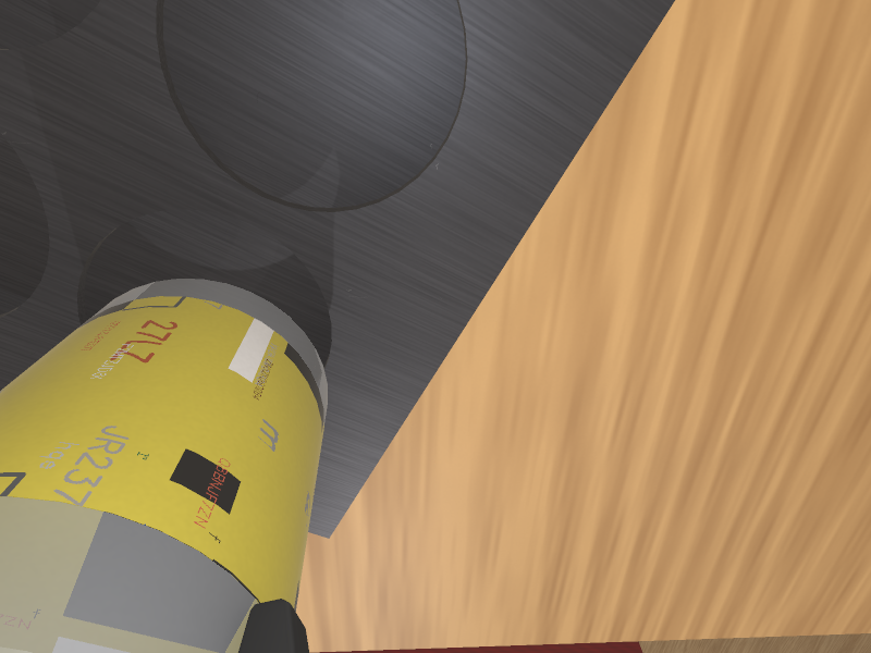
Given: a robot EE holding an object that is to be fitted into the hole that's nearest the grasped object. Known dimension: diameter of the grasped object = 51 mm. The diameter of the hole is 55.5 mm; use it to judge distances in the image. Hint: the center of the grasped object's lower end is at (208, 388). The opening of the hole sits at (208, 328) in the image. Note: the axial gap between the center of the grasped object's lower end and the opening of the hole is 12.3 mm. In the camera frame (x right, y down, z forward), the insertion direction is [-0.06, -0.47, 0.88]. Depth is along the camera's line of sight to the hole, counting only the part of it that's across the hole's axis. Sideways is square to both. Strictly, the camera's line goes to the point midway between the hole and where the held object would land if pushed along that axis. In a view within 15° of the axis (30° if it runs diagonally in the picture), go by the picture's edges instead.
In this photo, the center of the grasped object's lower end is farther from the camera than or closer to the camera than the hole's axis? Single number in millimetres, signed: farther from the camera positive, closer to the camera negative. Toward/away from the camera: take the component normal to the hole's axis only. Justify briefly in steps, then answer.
Leading end at (208, 388), hole at (208, 328)
Gap along the axis ≈ 12.3 mm
Pushed straight in, it lands at (224, 357)
Its miss has a component of 18.9 px farther from the camera
Scale that way ≈ 3.64 px/mm
Offset = 18.9 / 3.64 = 5.2 mm
Final answer: 5.2
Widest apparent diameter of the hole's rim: 261 px
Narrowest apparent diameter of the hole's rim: 206 px
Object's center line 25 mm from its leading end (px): (166, 462)
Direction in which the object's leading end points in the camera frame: [-0.10, -0.41, 0.91]
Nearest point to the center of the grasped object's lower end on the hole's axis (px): (190, 357)
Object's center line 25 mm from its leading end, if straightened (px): (163, 470)
